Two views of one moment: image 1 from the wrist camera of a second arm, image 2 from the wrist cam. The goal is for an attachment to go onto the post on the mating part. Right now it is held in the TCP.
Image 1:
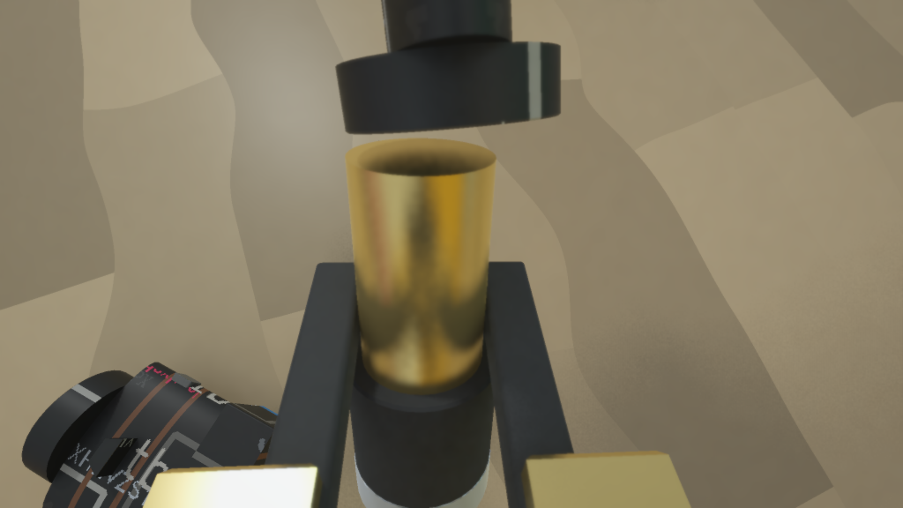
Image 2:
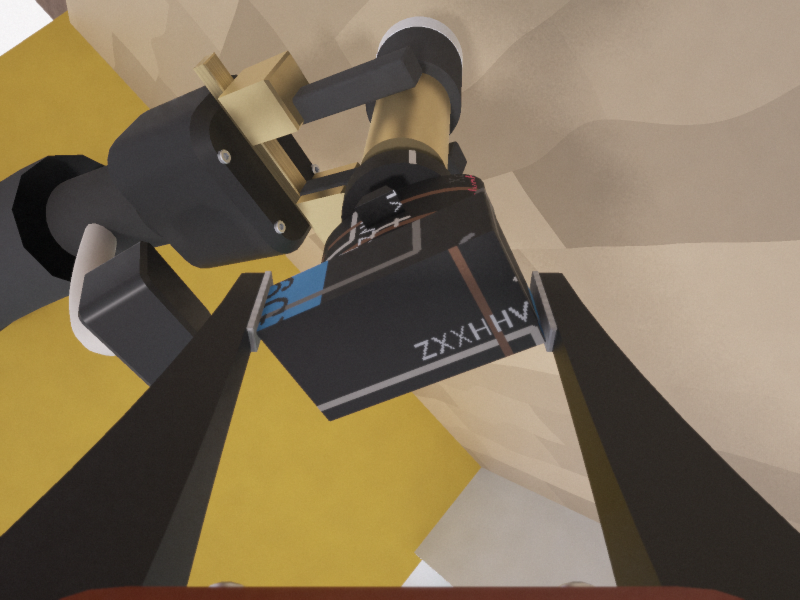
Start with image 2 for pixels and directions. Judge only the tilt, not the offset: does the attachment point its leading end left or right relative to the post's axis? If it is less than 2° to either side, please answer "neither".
Left
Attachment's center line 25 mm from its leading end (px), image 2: [401, 248]
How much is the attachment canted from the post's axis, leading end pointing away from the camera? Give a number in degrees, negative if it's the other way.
9
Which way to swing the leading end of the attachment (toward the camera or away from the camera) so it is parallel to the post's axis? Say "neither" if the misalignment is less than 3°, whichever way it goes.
Toward
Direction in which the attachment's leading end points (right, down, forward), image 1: [0.08, 0.94, 0.33]
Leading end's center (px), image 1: [452, 123]
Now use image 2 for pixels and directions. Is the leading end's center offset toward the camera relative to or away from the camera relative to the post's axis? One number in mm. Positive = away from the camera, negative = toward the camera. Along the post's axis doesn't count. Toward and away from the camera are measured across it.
6
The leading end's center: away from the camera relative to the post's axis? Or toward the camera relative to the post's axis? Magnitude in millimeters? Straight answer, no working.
6 mm away
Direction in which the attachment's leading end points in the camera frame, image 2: [0.00, -0.59, 0.81]
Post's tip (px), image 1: [421, 154]
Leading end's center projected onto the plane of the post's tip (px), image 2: [403, 193]
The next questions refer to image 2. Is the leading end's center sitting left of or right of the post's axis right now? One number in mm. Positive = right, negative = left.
1
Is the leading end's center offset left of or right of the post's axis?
Right
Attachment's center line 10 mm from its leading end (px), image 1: [447, 55]
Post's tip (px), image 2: [403, 177]
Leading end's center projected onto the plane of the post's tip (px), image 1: [451, 158]
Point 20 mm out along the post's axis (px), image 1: [420, 23]
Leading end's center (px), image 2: [401, 204]
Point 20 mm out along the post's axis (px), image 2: [397, 218]
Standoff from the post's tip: 6 mm
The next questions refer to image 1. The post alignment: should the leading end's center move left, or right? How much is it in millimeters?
5 mm left
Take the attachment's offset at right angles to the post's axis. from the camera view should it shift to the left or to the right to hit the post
to the left
